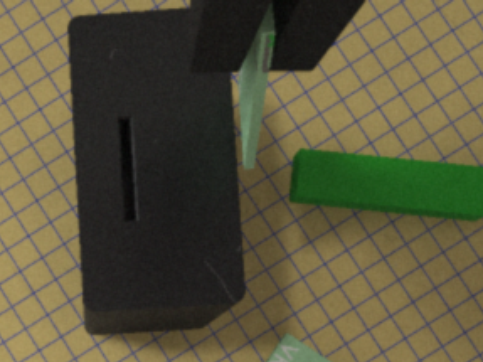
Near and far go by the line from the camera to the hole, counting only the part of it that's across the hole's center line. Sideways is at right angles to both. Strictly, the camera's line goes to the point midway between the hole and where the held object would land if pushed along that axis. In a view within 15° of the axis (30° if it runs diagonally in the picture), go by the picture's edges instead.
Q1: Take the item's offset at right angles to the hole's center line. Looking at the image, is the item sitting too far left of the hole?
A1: No

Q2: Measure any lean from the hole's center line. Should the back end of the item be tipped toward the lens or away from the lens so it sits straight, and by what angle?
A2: Toward the lens, 9°

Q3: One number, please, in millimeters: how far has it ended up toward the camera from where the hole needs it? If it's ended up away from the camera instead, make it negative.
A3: -17 mm

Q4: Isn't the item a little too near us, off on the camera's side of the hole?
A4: No

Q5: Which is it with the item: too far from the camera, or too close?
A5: Too far from the camera, 17 mm.

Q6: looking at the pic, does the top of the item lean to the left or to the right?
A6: left

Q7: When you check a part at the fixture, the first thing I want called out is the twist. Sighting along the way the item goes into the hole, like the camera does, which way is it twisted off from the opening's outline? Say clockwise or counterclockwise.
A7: clockwise

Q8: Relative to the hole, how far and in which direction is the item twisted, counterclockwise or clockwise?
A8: It's twisted 3° clockwise.

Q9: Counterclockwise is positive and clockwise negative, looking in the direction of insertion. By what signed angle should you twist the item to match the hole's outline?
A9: +3°
